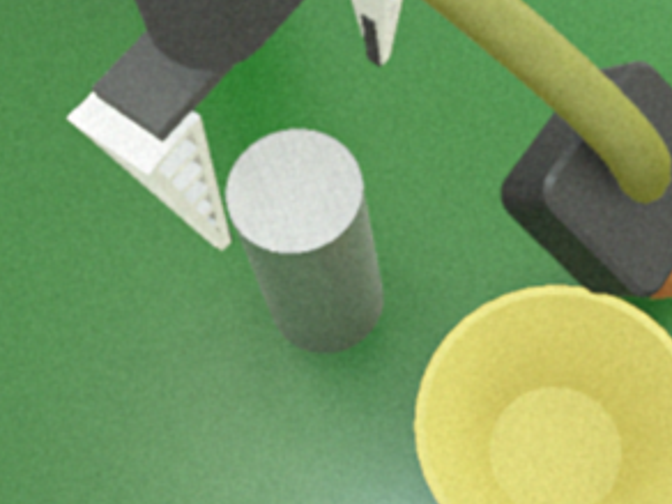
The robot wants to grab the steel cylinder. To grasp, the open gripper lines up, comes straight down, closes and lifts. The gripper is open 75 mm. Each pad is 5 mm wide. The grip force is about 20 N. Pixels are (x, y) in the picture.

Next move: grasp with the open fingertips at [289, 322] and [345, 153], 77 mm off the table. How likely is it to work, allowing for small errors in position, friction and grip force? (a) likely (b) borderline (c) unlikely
b
